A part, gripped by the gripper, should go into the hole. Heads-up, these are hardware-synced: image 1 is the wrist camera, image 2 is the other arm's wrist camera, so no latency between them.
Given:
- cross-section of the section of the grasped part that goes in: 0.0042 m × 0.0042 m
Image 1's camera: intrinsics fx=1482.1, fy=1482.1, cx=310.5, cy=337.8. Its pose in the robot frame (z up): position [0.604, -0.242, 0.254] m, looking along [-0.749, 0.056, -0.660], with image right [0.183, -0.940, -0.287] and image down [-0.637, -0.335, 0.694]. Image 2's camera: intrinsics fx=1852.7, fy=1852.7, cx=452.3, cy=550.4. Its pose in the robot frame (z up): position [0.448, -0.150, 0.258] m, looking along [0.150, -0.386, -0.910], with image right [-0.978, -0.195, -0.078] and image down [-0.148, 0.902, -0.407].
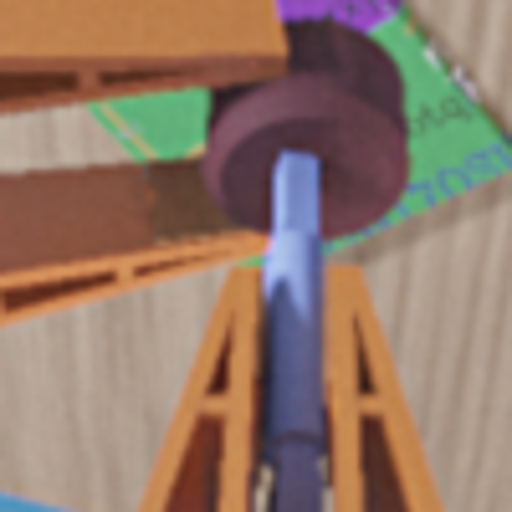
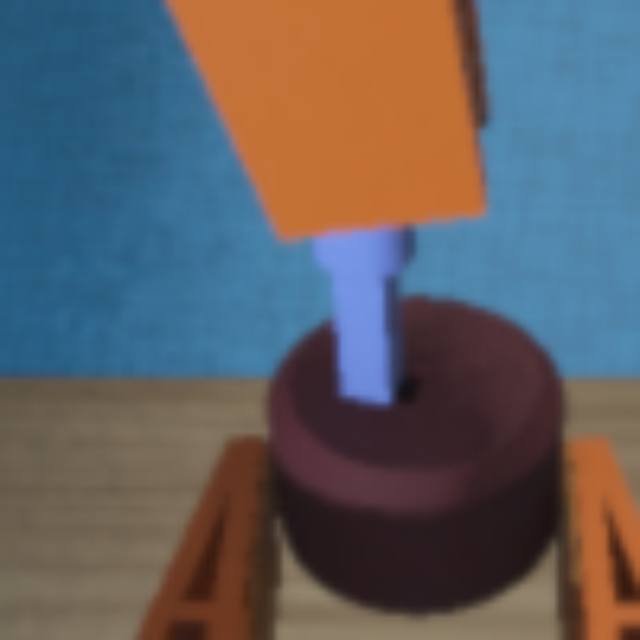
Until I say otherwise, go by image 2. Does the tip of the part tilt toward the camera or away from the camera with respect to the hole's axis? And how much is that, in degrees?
0°
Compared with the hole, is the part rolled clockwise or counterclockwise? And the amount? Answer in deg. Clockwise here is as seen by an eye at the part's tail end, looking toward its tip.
Hard to tell from this view: somewhere between 15° clockwise and 21° counterclockwise. I'd look again from closer, or from another side.
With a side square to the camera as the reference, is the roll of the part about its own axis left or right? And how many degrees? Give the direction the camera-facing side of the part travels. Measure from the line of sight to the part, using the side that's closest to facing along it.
Unclear from this view: probably between 29° left and 15° right. A closer look or another angle would help.
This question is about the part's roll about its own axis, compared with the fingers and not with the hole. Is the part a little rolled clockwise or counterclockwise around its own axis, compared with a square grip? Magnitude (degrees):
Unclear from this view: probably between 42° clockwise and 6° clockwise. I'd look again from closer, or from another side.
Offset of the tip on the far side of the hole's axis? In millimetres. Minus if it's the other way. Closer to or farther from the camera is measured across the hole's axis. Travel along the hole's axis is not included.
-0.8
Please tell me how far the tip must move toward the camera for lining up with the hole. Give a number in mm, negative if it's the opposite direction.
-0.8
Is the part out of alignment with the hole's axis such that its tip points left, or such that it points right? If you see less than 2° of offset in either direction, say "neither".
neither
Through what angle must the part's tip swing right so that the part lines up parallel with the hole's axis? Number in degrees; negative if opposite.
0
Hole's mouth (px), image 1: [304, 173]
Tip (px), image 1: [296, 166]
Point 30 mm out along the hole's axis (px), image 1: [303, 359]
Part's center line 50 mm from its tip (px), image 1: [293, 506]
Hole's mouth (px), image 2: [394, 382]
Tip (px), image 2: [373, 384]
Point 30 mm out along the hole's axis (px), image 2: [377, 92]
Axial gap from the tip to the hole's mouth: 0.6 mm
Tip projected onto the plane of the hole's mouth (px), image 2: [373, 389]
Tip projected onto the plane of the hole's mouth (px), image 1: [296, 163]
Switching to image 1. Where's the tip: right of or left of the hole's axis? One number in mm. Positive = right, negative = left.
-0.9
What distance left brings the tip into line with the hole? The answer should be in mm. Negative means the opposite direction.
-0.9
